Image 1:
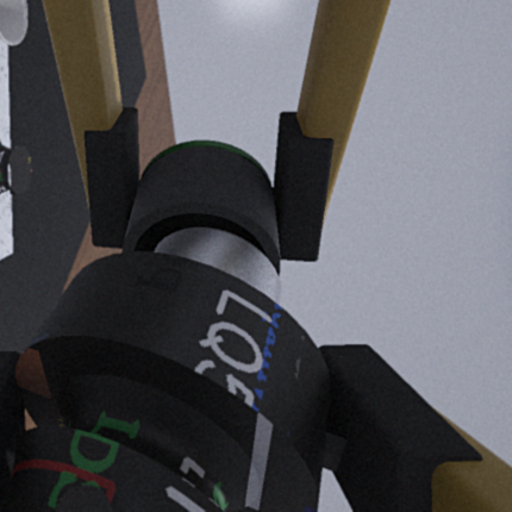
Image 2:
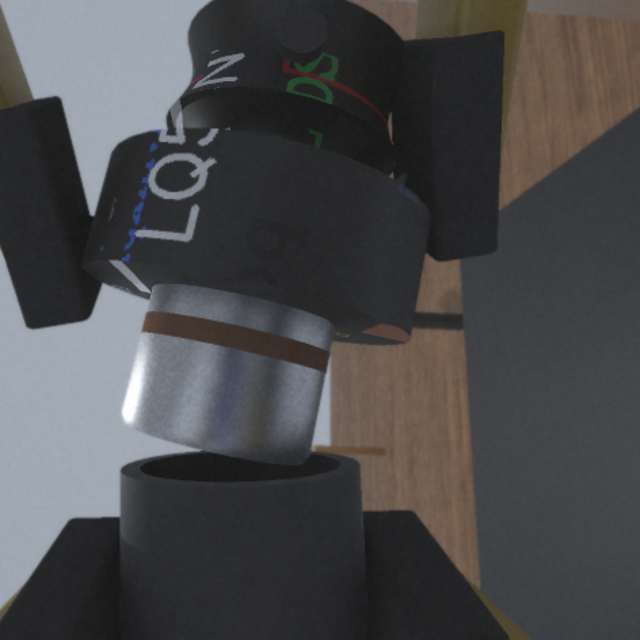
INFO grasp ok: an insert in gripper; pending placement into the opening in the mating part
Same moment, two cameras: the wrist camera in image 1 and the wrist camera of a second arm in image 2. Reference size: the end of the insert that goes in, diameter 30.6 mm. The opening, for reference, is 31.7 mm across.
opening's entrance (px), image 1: (199, 264)
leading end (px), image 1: (216, 276)
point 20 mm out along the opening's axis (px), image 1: (193, 335)
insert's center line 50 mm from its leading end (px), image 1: (128, 505)
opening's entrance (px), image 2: (240, 463)
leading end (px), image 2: (213, 441)
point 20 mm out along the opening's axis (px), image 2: (236, 338)
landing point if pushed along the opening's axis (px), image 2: (214, 464)
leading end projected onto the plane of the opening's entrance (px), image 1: (216, 265)

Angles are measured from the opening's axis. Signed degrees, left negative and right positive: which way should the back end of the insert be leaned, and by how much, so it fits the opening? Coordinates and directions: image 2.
-14°

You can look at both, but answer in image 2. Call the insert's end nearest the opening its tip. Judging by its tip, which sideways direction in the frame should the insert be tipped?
Right

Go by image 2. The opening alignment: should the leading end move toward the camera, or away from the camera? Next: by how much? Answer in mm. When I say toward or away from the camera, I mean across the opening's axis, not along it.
0 mm
